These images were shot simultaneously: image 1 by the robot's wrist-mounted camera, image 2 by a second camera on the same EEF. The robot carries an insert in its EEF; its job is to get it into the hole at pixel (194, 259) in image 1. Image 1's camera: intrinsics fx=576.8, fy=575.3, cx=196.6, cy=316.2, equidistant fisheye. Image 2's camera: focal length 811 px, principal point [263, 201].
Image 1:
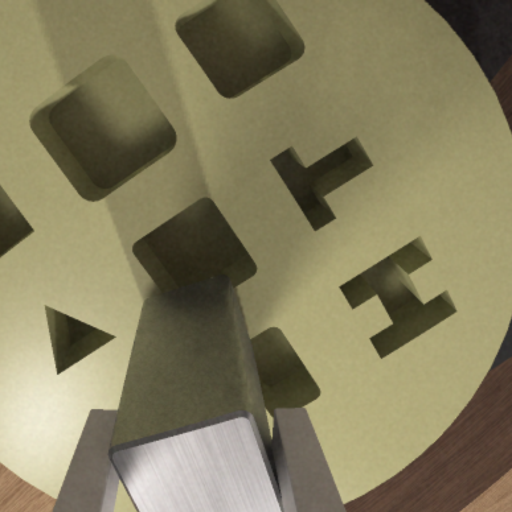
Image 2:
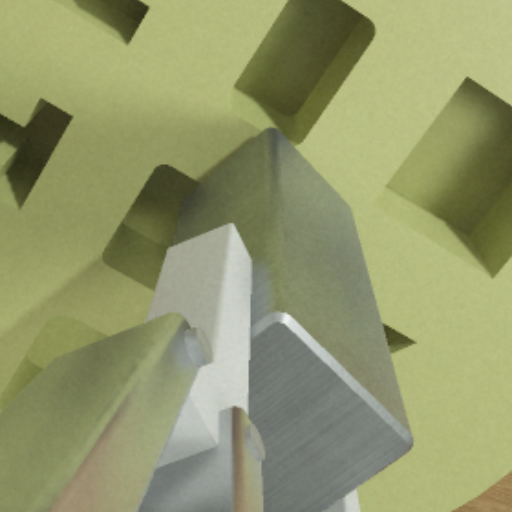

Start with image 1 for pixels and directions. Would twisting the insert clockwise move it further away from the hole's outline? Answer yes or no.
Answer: Yes
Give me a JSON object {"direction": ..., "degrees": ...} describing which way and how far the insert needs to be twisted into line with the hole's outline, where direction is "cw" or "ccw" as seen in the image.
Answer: {"direction": "ccw", "degrees": 15}
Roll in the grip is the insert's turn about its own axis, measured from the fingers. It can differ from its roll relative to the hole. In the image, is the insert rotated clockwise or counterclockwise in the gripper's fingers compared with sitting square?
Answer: counterclockwise
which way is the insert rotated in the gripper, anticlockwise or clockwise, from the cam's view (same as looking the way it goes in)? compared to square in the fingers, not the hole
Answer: anticlockwise
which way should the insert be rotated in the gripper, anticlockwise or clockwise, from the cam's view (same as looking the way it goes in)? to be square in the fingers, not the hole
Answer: clockwise
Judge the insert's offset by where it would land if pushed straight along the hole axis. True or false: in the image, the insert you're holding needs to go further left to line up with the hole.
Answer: True
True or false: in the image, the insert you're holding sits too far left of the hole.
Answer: False
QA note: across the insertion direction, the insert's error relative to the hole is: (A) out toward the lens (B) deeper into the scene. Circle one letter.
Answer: B
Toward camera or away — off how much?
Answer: 28.4 mm away from the camera.
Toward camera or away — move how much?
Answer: 28.4 mm toward the camera.
